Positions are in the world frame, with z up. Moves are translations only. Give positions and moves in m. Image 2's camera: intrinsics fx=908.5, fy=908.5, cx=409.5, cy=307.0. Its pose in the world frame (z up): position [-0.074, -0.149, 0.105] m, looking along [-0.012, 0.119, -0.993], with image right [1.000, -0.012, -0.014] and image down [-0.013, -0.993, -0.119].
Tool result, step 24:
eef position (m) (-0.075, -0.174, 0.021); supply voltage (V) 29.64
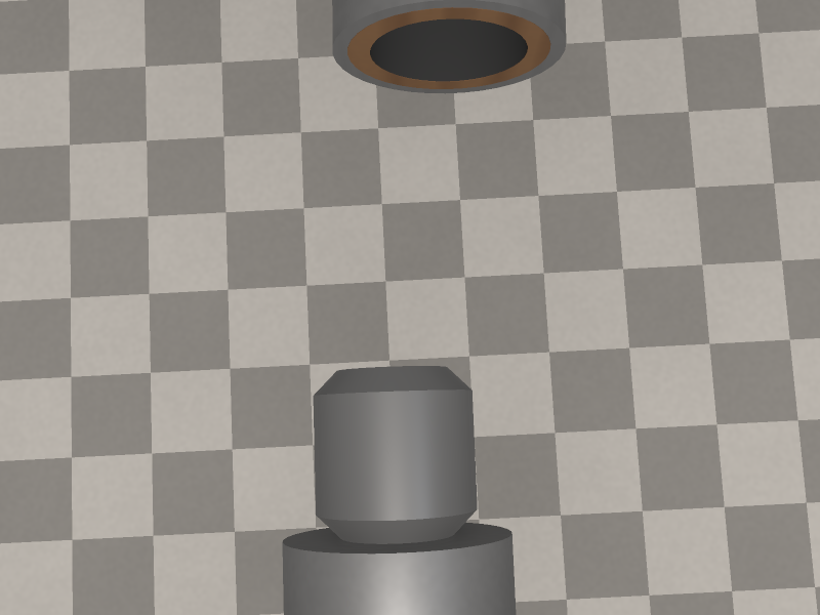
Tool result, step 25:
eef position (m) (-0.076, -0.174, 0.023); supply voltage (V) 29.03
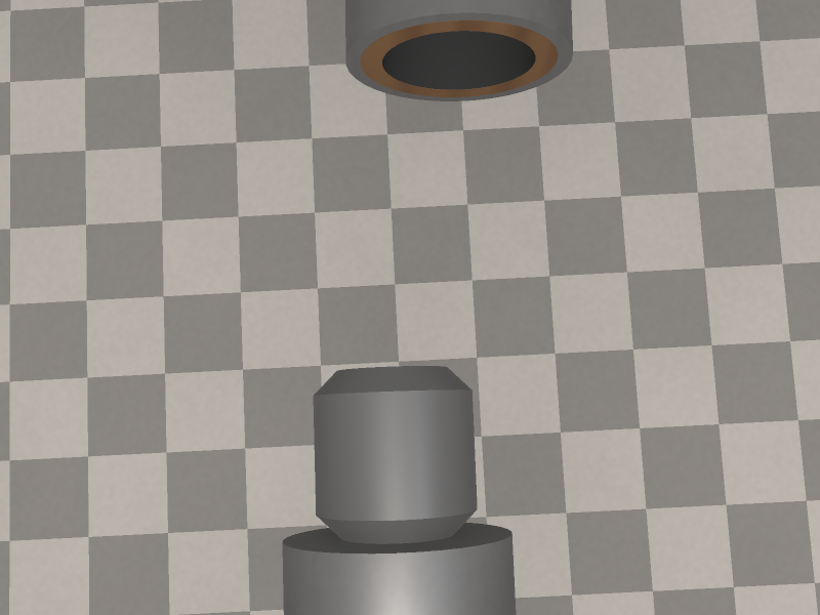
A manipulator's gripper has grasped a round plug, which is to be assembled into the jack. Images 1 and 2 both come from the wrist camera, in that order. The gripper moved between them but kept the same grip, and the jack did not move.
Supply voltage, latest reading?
29.03 V
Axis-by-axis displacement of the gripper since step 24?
(-0.001, 0.000, 0.002)
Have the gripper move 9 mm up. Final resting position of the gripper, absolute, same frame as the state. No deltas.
(-0.076, -0.174, 0.032)
